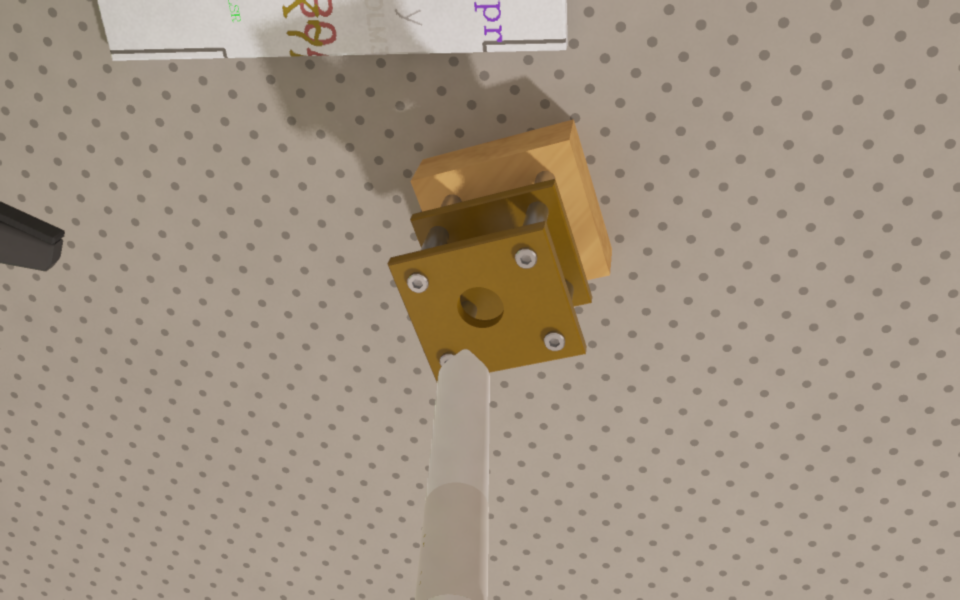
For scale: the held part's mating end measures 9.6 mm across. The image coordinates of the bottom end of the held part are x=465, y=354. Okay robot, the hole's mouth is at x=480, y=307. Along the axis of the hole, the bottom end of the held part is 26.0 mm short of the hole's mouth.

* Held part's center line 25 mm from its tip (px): x=461, y=429
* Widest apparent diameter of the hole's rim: 47 px
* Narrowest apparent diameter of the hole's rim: 40 px
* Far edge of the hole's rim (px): x=474, y=326
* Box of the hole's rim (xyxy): [457, 287, 503, 327]
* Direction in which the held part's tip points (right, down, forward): [0.01, -0.46, 0.89]
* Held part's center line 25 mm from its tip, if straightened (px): x=440, y=434
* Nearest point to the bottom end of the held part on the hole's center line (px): x=459, y=375
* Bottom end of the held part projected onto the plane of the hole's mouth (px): x=485, y=288
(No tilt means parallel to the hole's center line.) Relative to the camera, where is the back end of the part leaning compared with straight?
Toward the camera
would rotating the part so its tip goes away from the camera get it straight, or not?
no
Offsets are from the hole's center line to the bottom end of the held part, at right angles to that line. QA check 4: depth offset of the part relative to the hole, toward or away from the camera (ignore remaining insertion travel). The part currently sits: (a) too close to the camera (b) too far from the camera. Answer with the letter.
a
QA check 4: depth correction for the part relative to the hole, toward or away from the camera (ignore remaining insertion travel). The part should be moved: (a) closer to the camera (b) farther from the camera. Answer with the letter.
b
